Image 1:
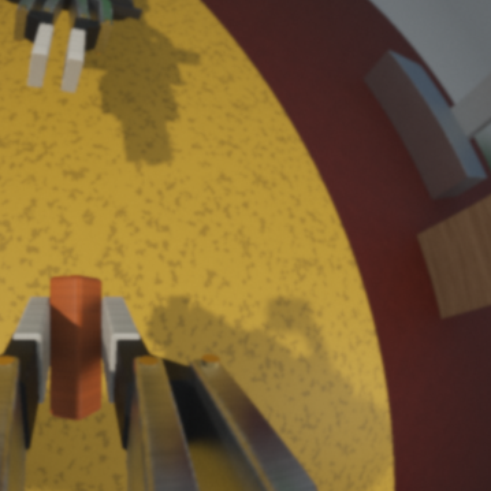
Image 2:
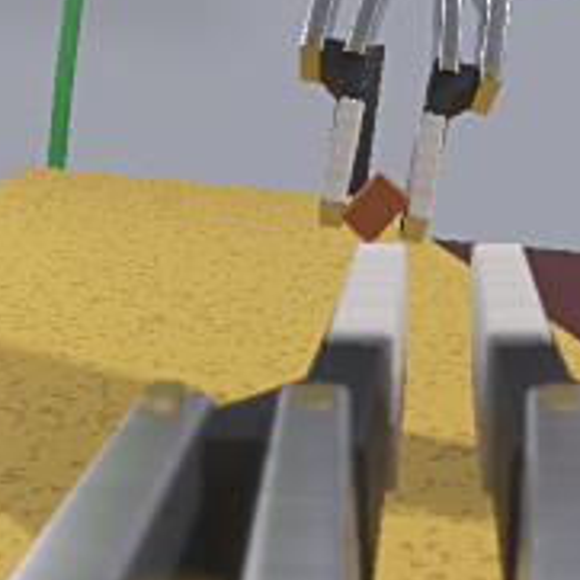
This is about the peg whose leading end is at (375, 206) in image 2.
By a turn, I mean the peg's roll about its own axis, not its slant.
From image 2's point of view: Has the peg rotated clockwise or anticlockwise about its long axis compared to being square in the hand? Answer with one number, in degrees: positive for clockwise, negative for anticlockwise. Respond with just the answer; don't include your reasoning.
31

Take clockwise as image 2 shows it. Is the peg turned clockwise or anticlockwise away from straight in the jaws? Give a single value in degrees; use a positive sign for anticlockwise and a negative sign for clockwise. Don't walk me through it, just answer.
-31

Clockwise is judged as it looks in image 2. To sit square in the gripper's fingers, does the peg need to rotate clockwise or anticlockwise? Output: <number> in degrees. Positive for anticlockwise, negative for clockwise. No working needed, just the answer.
31

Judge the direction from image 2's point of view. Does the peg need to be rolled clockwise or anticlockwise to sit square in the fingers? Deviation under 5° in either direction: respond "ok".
Anticlockwise
